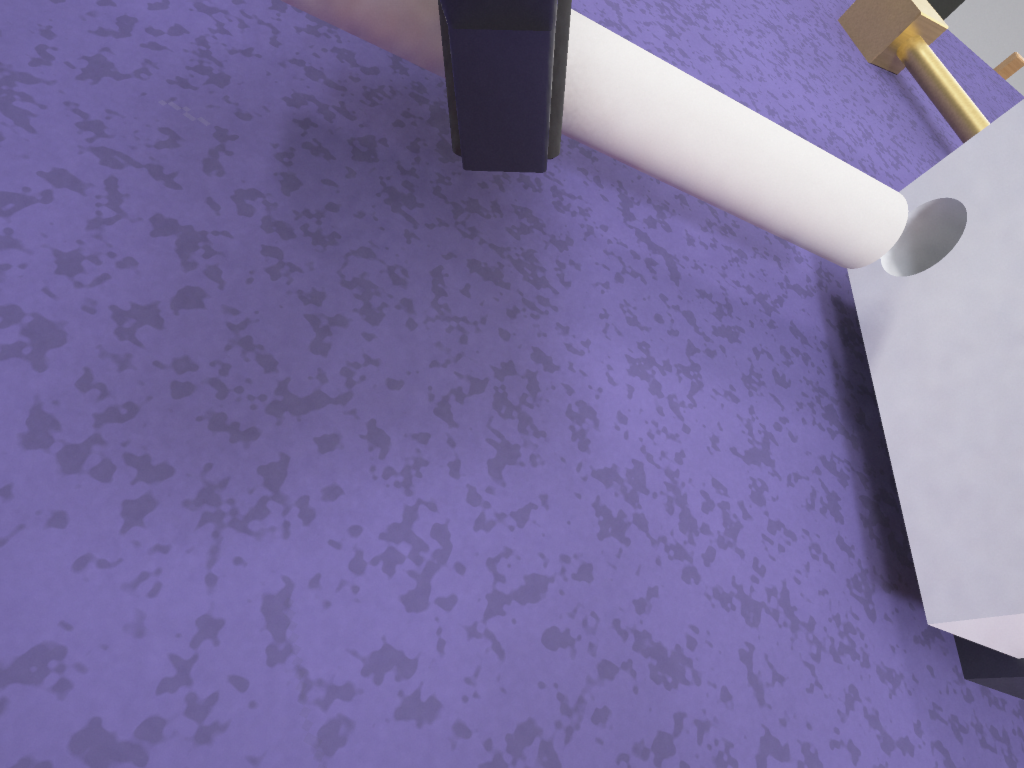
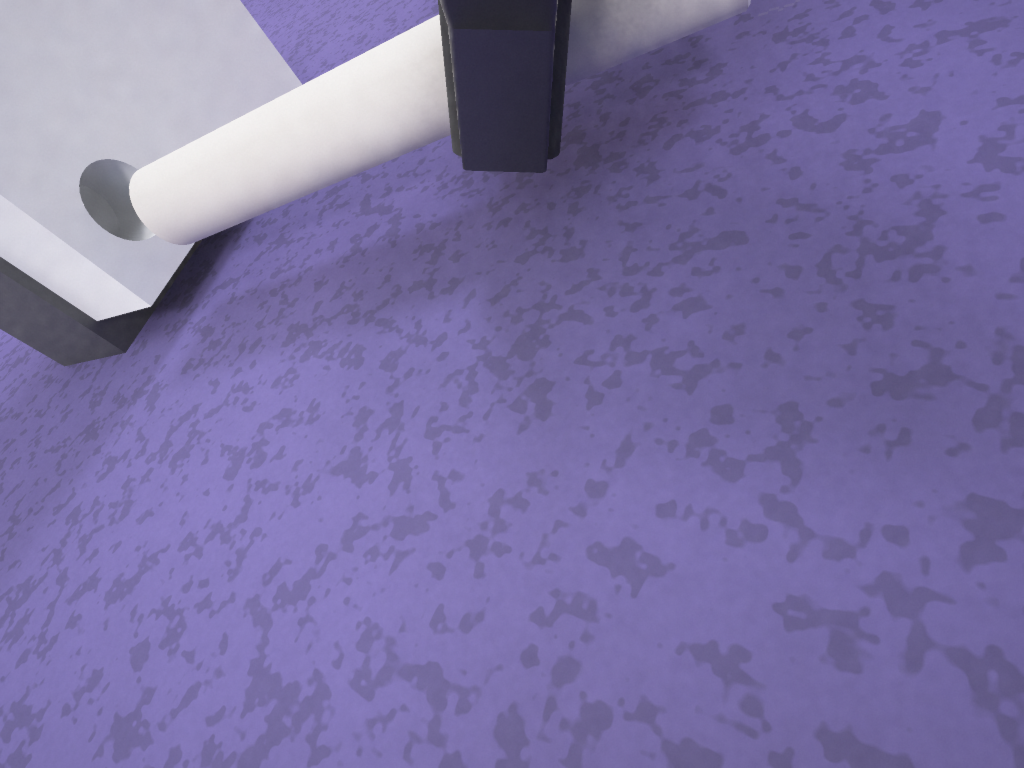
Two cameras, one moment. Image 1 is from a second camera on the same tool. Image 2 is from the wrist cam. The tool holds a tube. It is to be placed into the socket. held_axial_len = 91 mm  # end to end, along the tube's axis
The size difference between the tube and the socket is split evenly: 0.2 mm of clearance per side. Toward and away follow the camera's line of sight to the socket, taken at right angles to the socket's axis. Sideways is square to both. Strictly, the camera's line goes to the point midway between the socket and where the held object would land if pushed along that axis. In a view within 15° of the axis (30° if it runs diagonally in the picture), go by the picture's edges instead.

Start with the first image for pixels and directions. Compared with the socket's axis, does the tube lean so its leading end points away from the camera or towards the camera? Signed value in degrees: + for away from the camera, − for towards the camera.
6

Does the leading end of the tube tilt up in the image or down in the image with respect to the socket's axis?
up

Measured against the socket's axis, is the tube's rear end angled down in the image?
yes

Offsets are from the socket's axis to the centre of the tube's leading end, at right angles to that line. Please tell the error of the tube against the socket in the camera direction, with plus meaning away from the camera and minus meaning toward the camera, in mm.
+2 mm

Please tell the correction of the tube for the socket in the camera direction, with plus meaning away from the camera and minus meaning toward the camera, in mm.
-2 mm
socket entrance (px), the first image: [921, 237]
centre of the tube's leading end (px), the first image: [866, 229]
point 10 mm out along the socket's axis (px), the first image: [876, 209]
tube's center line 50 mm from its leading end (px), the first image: [605, 95]
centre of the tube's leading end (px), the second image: [169, 206]
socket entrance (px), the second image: [124, 200]
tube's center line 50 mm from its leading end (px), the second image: [418, 90]
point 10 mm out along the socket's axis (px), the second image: [160, 185]
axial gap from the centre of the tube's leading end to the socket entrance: 8 mm
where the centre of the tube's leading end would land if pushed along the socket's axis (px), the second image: [142, 217]
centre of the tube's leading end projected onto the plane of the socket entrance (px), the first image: [900, 250]
